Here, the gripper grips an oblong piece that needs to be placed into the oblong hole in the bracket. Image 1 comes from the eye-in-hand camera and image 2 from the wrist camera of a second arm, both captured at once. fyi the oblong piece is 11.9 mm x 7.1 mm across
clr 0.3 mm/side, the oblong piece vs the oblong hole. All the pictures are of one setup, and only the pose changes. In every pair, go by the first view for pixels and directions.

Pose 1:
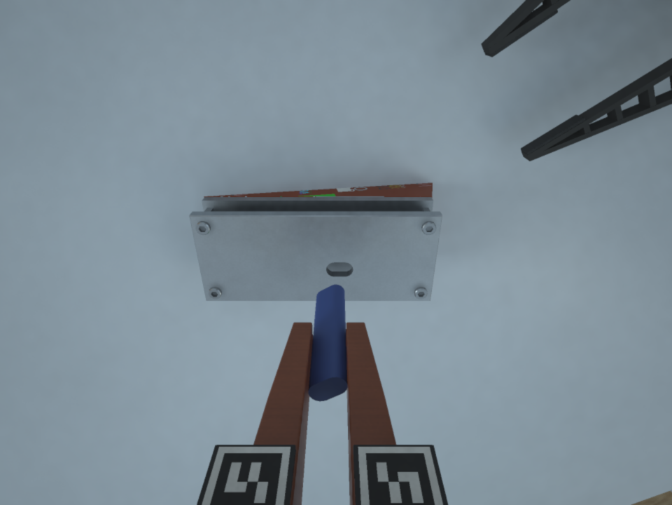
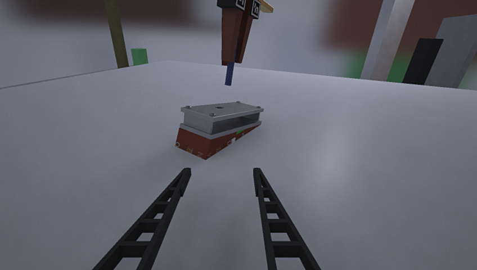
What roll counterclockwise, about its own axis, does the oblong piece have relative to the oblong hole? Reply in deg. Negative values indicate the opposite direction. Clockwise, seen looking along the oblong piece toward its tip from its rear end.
30.2

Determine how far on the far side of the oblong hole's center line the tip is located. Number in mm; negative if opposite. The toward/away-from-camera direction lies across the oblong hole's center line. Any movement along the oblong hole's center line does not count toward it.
-5.0

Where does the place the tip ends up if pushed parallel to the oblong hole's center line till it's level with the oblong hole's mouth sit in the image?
(331, 260)

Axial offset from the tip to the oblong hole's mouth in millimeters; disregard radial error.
27.8 mm

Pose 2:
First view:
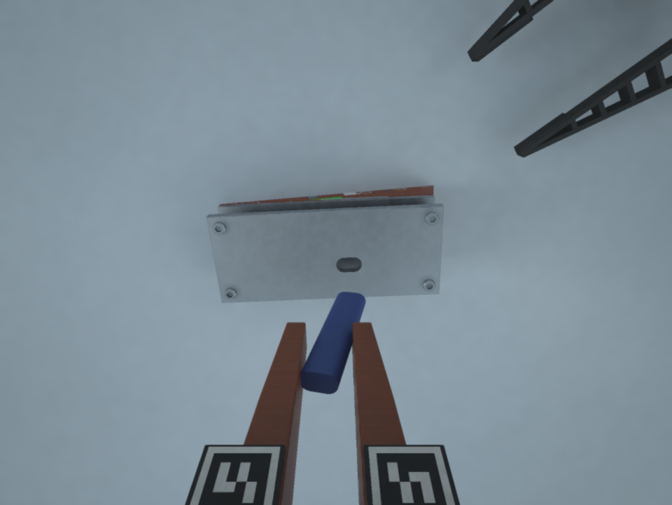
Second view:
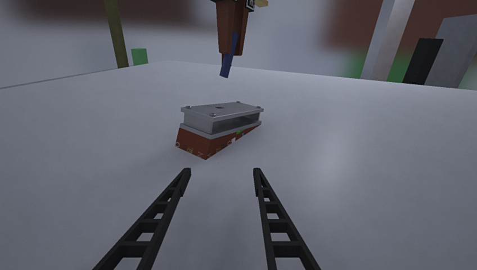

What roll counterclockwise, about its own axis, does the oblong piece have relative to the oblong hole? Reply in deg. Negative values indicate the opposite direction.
-2.8

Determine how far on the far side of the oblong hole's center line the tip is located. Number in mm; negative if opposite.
-0.2

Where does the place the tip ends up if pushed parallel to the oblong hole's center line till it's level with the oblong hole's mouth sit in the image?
(349, 264)

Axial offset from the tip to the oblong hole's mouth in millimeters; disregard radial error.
36.4 mm

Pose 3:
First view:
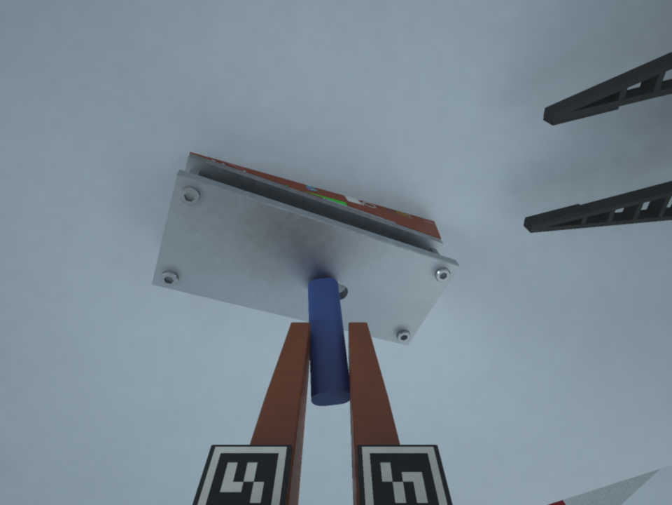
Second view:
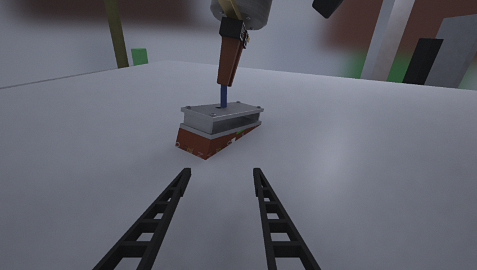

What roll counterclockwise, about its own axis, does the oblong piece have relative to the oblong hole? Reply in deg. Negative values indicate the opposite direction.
27.6

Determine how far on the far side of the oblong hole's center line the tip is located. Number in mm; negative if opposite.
-4.2

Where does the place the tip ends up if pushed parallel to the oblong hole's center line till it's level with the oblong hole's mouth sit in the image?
(322, 284)

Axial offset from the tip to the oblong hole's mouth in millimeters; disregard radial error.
0.7 mm

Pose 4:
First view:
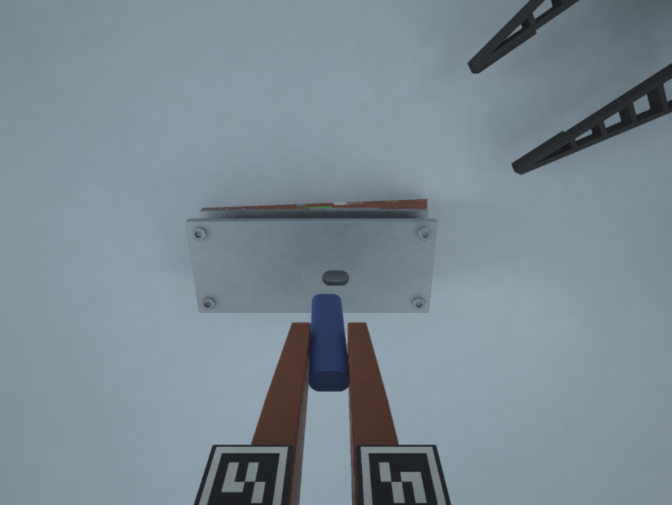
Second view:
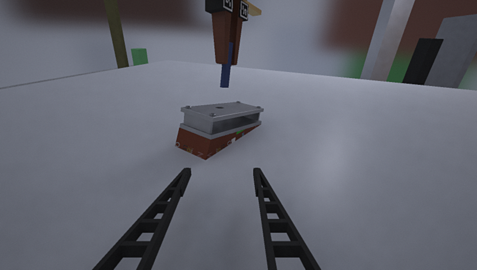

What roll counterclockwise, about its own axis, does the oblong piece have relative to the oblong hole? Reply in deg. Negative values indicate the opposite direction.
-2.4

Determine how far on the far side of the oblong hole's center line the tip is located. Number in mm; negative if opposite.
-0.3

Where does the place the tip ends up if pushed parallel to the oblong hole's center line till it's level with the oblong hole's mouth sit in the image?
(328, 277)

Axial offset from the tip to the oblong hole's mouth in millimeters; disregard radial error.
24.4 mm

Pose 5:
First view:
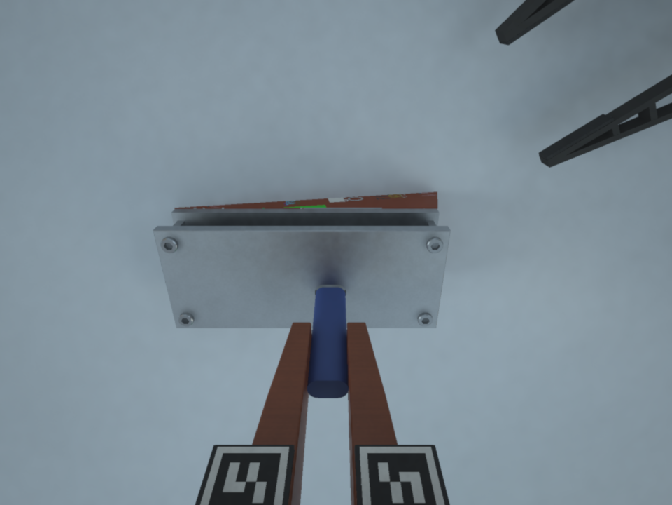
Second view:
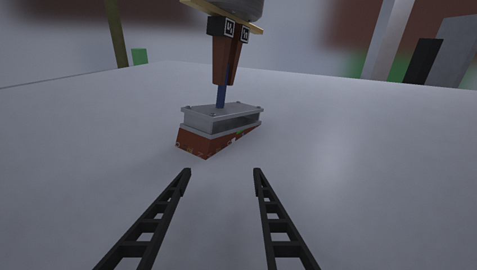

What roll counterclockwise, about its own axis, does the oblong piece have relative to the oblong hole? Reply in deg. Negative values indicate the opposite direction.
0.0

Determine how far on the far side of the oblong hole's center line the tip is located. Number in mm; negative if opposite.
0.0

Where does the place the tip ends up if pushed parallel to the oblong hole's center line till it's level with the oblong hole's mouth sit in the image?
(330, 292)

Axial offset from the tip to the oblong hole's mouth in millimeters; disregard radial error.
1.3 mm
